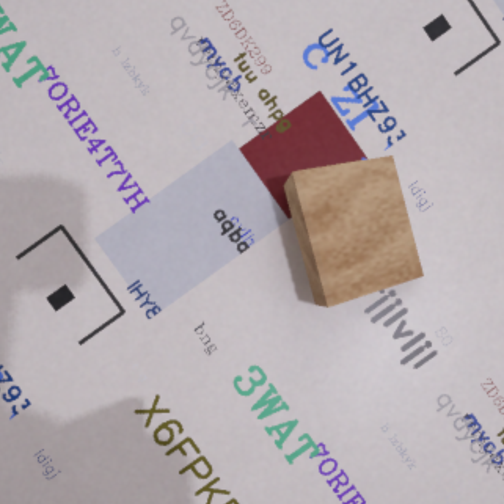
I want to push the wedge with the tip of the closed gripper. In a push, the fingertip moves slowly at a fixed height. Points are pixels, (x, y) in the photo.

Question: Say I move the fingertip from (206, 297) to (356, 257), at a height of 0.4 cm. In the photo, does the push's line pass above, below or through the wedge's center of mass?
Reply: Below it

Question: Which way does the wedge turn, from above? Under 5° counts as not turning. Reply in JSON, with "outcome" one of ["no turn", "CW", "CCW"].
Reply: {"outcome": "CCW"}
